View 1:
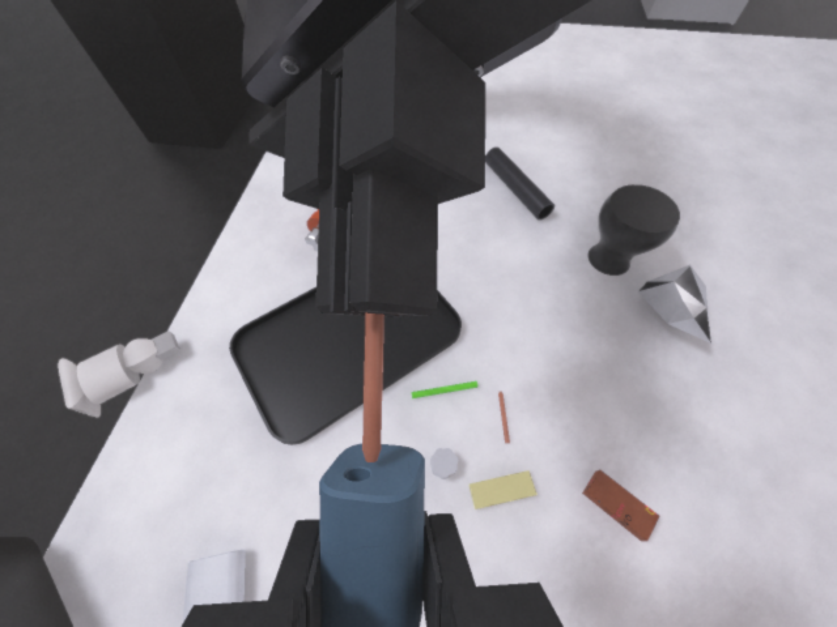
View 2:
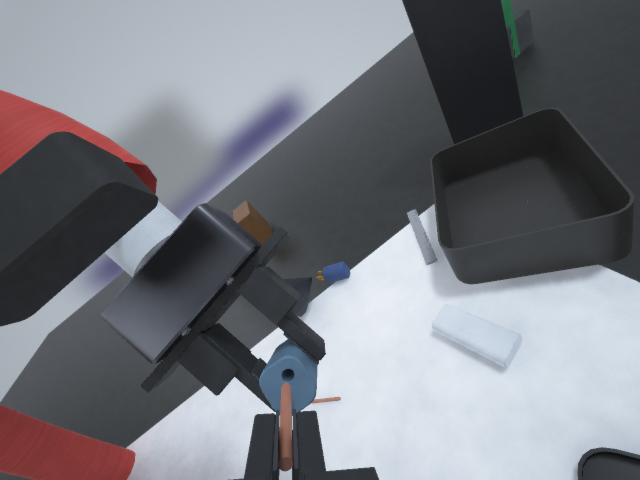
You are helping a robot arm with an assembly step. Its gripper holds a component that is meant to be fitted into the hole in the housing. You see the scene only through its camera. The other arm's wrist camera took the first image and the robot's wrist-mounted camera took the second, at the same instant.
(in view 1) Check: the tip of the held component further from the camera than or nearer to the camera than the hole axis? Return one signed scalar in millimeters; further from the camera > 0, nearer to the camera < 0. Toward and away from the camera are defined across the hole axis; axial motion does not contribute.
2
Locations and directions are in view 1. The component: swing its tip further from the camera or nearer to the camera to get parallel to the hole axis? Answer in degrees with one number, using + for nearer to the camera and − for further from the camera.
-10
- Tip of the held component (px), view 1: [371, 460]
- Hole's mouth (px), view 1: [357, 473]
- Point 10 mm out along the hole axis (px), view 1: [357, 432]
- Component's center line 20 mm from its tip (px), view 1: [373, 376]
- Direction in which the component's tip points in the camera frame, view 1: [-0.02, 1.00, -0.07]
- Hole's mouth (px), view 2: [288, 375]
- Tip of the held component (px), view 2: [286, 385]
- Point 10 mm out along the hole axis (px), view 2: [285, 384]
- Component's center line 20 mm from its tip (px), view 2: [286, 412]
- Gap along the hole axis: 2 mm
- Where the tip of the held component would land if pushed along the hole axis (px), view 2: [286, 383]
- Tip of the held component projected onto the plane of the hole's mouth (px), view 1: [371, 469]
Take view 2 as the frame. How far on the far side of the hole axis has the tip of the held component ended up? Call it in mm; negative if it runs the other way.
4
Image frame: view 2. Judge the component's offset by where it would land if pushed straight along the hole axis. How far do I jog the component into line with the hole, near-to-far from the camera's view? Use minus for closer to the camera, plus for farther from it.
-4 mm
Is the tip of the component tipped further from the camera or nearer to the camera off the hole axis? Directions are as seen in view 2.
Nearer
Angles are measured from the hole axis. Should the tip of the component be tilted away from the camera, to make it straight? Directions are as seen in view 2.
Yes
